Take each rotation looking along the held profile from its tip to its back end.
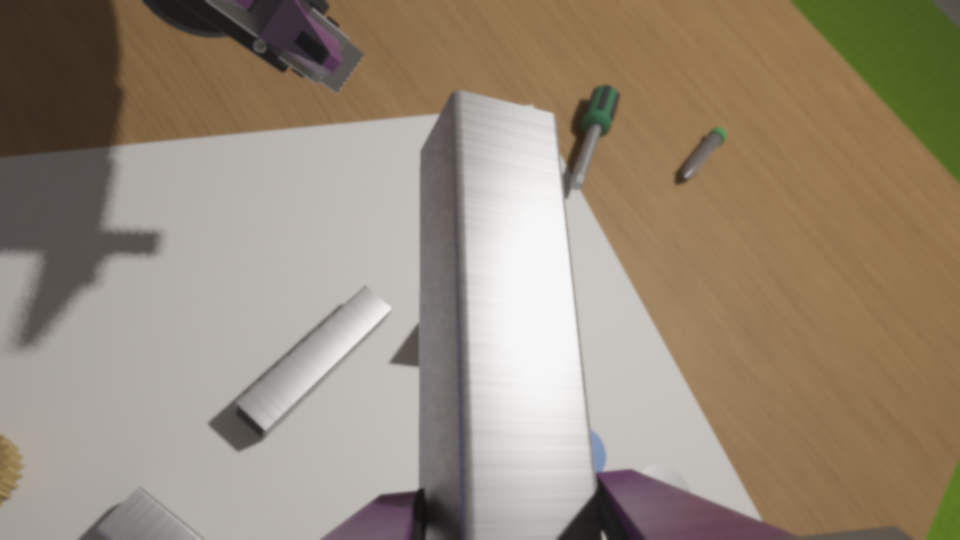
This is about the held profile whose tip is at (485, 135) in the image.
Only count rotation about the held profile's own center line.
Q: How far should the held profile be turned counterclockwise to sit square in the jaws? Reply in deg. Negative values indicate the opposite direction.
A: -23
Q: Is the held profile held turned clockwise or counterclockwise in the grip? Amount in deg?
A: Counterclockwise, 23°
